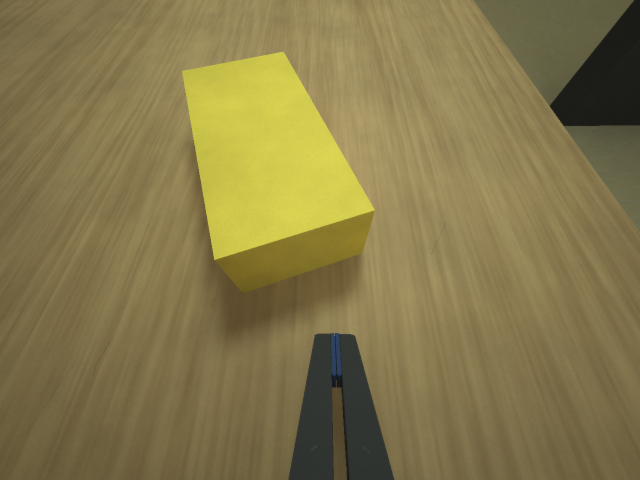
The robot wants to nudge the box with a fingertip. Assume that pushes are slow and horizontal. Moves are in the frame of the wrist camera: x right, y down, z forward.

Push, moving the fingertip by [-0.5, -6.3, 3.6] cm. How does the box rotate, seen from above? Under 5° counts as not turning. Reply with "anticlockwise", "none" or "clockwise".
anticlockwise

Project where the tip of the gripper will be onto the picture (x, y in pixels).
[323, 203]

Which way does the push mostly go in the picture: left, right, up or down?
up

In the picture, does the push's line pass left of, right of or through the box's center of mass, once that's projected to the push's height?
Right of it

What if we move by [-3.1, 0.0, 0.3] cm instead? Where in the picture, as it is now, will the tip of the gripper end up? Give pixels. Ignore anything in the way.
[264, 335]

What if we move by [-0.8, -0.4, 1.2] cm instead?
[317, 319]

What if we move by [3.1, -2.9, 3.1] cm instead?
[388, 265]
